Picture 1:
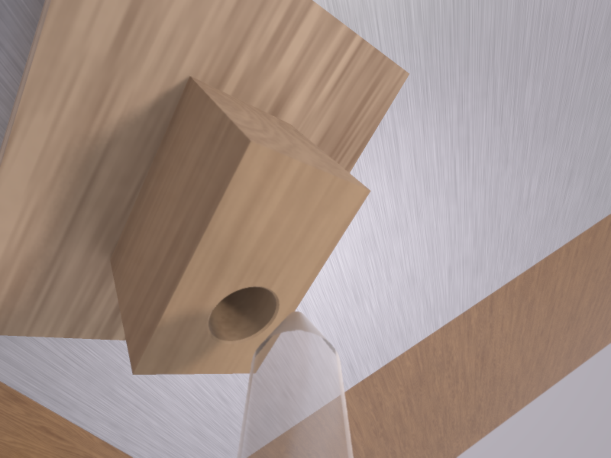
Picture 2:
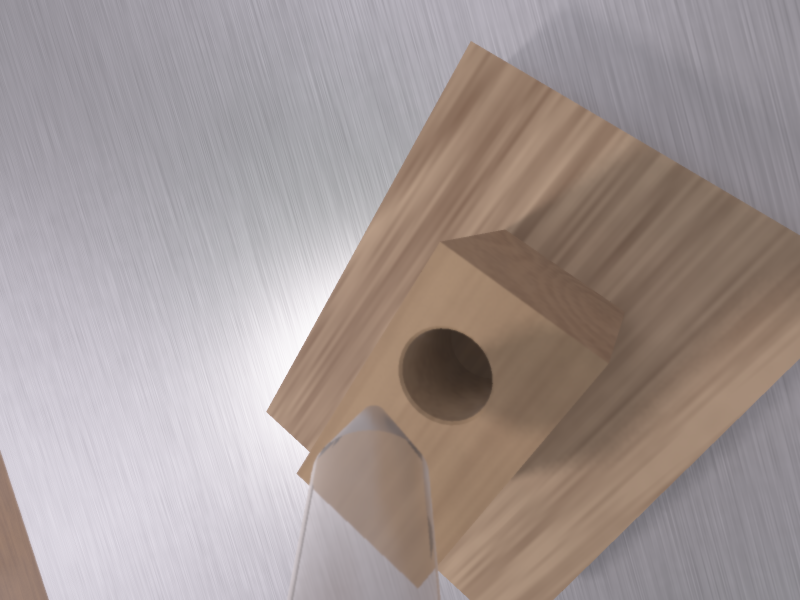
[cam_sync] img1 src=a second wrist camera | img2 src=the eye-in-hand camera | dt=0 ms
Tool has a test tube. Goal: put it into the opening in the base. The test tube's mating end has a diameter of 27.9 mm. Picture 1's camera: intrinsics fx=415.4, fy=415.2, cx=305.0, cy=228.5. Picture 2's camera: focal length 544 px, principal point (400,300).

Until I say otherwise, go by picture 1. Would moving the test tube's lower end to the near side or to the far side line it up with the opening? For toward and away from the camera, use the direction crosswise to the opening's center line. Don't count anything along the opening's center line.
Far side
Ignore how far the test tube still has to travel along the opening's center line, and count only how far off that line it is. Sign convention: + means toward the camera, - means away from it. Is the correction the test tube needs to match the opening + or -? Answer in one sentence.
The correction is -.
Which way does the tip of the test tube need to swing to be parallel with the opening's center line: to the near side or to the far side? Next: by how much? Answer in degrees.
21 deg to the near side
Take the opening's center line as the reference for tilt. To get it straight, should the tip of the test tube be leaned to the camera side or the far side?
Lean it 21° to the camera side.
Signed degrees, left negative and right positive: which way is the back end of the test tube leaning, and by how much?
-20°
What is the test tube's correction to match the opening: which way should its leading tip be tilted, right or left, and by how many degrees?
Left, 20 degrees
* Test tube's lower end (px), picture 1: (296,319)
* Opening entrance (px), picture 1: (244,316)
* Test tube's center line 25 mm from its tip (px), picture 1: (296,367)
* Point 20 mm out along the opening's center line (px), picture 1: (263,354)
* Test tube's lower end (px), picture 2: (373,415)
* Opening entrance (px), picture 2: (444,376)
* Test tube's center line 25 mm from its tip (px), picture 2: (370,478)
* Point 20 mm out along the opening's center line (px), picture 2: (417,398)
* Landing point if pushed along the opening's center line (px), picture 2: (399,396)
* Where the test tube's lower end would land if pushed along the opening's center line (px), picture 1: (277,289)
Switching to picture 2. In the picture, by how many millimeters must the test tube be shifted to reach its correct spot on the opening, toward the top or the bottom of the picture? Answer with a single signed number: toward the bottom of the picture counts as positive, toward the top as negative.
-8.4 mm
